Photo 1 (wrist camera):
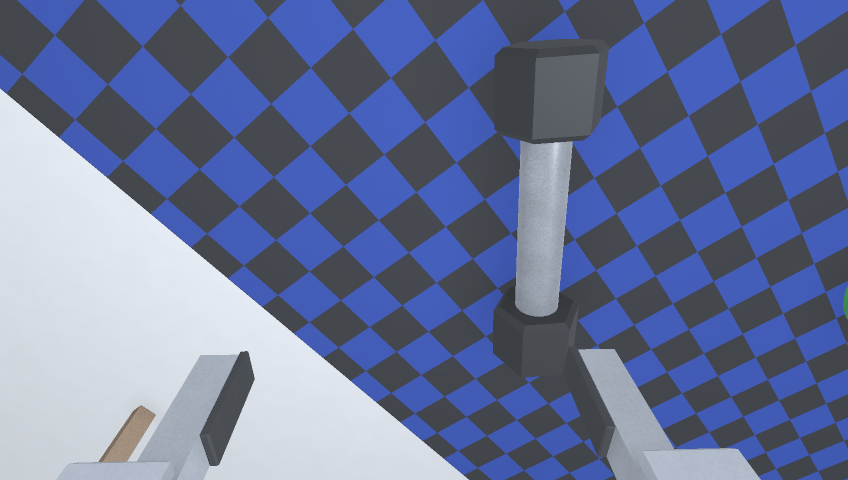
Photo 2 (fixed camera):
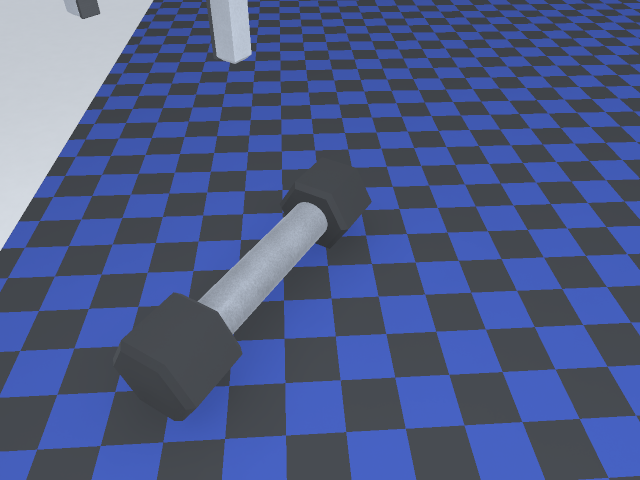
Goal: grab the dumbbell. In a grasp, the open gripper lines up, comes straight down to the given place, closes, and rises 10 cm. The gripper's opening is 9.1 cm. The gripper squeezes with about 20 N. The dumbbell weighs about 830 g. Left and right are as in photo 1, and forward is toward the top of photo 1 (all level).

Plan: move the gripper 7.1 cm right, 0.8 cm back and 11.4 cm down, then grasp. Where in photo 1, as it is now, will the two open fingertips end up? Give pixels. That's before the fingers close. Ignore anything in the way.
(458, 218) and (628, 216)

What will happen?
It's held firmly, and lifts cleanly.

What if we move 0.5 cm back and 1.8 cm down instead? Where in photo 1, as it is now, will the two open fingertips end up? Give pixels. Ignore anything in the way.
(272, 337) and (546, 333)

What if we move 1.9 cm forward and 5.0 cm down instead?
(285, 227) and (530, 225)

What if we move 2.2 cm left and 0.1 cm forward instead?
(171, 362) and (489, 357)

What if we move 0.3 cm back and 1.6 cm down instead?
(270, 336) and (548, 332)

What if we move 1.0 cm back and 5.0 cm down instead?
(296, 294) and (522, 291)

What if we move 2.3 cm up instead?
(221, 434) and (594, 426)

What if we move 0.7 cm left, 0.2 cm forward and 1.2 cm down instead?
(242, 331) and (533, 327)

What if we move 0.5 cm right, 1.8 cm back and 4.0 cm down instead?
(305, 326) and (538, 322)
